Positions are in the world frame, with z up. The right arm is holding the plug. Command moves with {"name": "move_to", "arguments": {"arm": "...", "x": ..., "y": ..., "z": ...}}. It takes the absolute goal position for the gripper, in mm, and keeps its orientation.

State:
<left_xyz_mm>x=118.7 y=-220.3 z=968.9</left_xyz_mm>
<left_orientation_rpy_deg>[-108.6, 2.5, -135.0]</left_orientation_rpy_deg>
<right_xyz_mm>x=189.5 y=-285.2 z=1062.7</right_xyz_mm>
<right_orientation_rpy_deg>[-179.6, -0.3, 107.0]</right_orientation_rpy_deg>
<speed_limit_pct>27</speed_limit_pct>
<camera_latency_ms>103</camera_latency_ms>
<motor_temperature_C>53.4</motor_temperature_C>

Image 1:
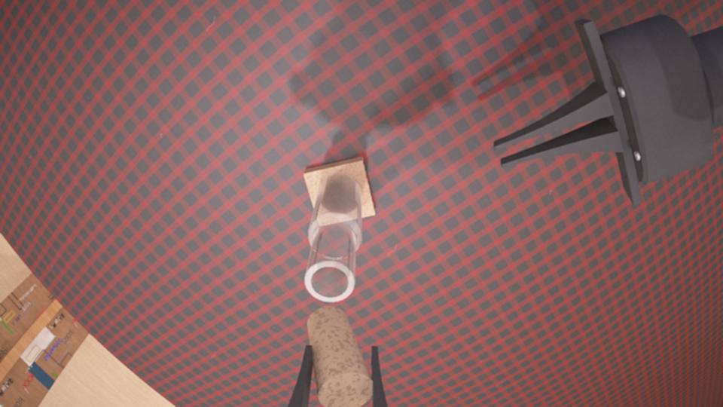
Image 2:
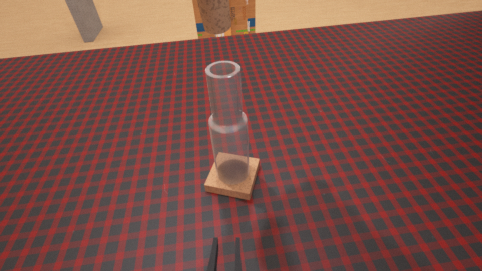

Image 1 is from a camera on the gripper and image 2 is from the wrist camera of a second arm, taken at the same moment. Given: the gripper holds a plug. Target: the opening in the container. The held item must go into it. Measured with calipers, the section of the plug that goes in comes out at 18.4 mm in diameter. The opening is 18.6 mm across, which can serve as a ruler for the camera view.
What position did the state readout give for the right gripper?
x=189.5 y=-285.2 z=1062.7
